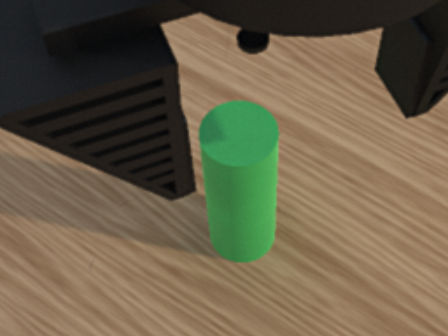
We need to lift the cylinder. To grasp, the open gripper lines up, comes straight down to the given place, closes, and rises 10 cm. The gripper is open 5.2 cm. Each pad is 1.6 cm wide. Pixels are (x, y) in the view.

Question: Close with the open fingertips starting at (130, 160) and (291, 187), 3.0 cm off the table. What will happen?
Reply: It's held firmly, and lifts cleanly.
